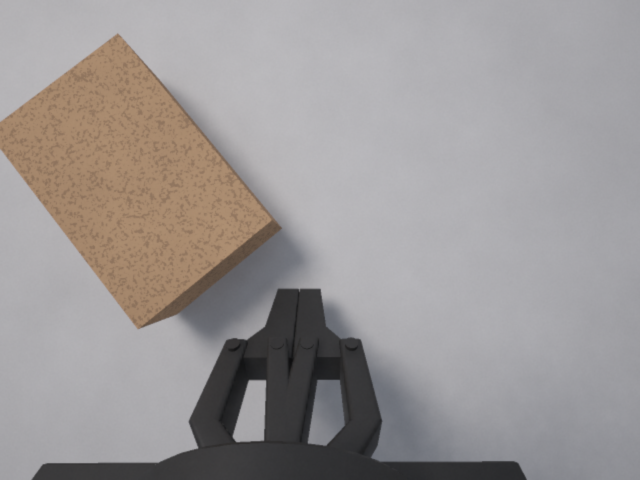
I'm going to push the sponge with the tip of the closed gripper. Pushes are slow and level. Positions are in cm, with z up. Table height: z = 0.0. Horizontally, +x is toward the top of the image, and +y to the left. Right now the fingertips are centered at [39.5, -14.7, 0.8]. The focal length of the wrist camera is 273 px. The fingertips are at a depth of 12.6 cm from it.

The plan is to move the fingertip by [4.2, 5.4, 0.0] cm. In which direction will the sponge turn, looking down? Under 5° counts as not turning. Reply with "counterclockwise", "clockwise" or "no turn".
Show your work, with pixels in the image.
The push goes from [299, 298] to [185, 208].
In the image, it goes mostly left.
The center of mass is at [149, 185]. Projected to the push's height, it's at [158, 188].
The push's line passes through the center of mass.
Pushing left, through the center of mass, slides it with almost no turn.
Answer: no turn
